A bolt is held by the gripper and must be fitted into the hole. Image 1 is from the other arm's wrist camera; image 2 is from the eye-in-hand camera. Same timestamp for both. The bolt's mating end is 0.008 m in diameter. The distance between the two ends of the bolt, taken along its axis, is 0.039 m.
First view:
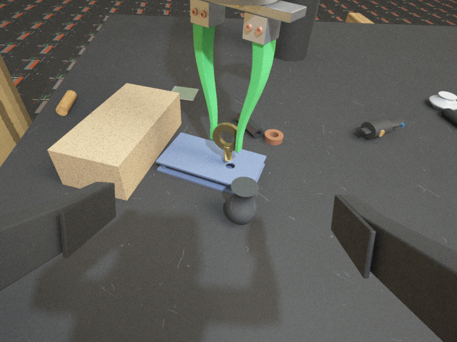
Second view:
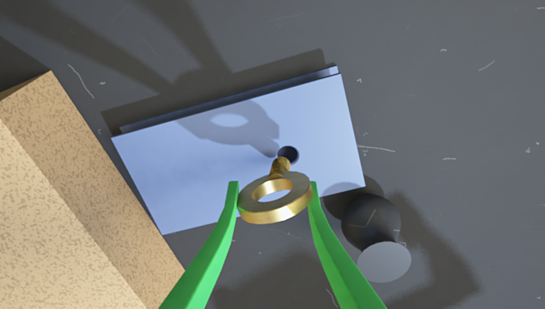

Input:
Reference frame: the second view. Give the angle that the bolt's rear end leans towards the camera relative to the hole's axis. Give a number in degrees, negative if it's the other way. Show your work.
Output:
If it were straight, the bolt would be seen about 30° from end-on
It's seen about 27° from end-on
Its rear end leans 30 - 27 = 3° closer to the camera, so its tip points farther from the camera
Final answer: 3
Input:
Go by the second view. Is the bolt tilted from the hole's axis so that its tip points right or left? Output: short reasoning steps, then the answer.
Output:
Tip at (281, 164)
30 mm back along its center line: (272, 202)
If it were straight, that would be at (282, 206)
The difference has a component of 10.2 px left
At about 2.83 px/mm, that's 10.2 / 2.83 = 3.6 mm
Its rear end leans asin(3.6 / 30) = 7° that way, so its tip points right
Final answer: Right
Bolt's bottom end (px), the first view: (227, 159)
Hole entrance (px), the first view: (230, 165)
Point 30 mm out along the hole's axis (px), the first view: (232, 141)
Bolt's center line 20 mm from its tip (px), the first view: (227, 141)
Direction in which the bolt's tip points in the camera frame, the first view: [0.01, 0.81, 0.58]
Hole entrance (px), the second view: (287, 155)
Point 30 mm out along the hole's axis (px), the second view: (290, 194)
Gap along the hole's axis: 6.7 mm
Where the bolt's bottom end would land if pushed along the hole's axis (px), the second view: (281, 157)
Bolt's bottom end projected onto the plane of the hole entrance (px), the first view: (227, 164)
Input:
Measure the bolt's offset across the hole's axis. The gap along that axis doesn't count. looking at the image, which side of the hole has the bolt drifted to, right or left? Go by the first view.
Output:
left
